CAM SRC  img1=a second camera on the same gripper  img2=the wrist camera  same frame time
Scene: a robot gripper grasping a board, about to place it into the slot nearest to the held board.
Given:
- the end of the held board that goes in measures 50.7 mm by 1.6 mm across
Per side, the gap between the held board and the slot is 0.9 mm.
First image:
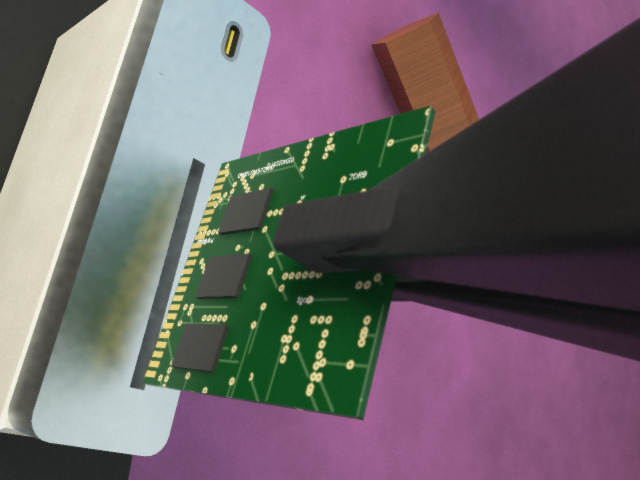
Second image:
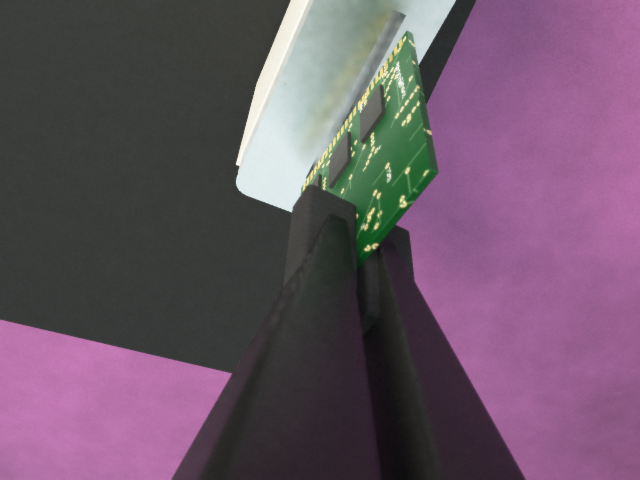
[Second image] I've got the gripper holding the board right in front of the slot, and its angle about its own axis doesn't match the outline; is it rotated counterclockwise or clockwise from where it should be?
It's rotated 5.6° clockwise from where it should be.
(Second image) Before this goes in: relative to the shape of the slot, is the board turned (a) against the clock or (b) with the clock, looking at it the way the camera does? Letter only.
b
